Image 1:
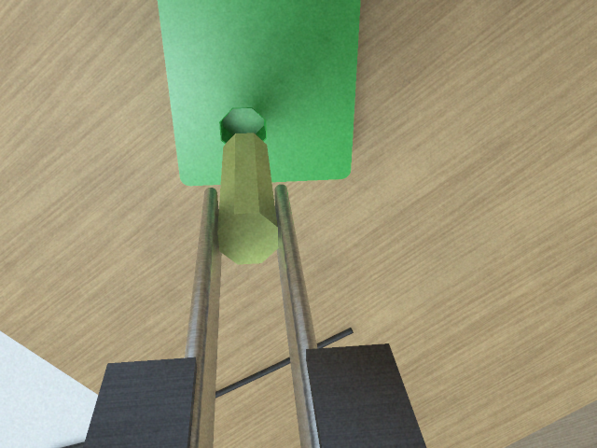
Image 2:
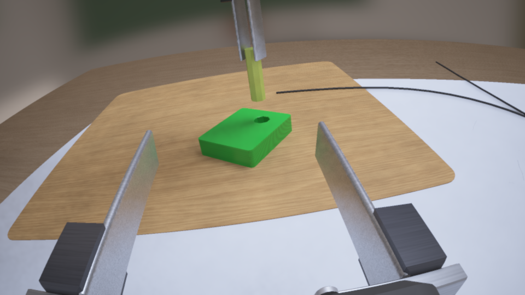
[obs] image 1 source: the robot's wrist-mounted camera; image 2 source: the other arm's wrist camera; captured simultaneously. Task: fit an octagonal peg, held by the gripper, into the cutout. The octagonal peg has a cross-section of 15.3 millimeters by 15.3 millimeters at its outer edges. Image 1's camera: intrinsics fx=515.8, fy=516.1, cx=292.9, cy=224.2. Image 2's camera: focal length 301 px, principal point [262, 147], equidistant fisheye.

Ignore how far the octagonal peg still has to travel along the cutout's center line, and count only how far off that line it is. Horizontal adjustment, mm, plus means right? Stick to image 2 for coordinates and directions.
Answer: 1 mm
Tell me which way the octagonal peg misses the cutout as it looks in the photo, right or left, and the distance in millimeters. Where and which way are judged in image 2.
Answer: Left, 1 millimeter
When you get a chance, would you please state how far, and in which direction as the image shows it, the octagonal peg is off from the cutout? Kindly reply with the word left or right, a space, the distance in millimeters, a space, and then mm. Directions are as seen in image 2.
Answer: left 1 mm
